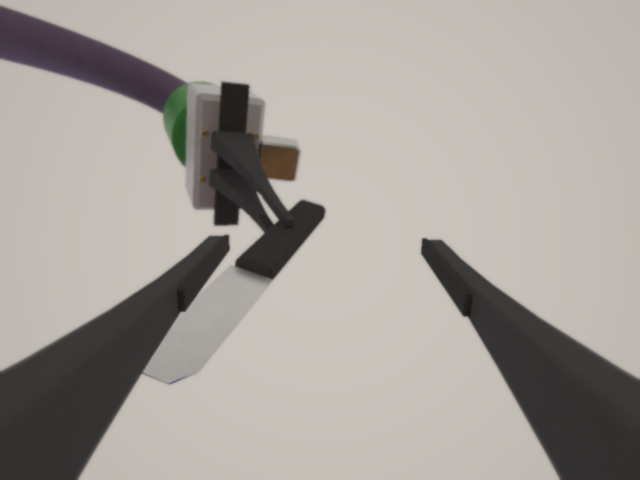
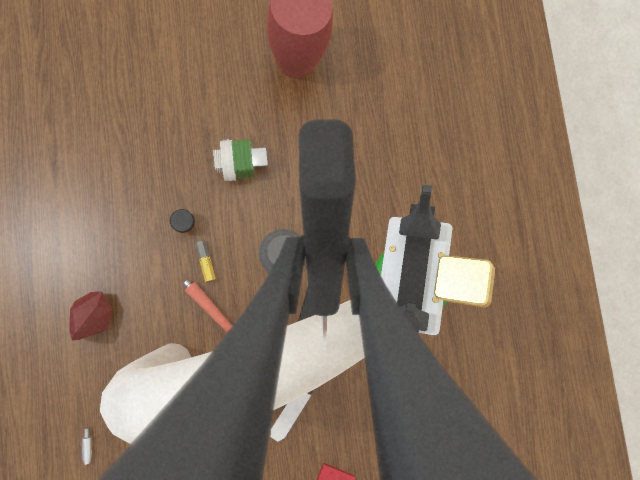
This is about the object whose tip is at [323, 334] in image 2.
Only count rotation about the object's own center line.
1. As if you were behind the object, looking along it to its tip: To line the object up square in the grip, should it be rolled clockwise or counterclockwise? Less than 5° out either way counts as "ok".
ok
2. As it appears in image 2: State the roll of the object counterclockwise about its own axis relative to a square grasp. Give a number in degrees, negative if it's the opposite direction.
3
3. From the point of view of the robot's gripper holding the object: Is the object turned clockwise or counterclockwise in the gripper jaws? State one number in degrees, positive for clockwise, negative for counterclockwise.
-3
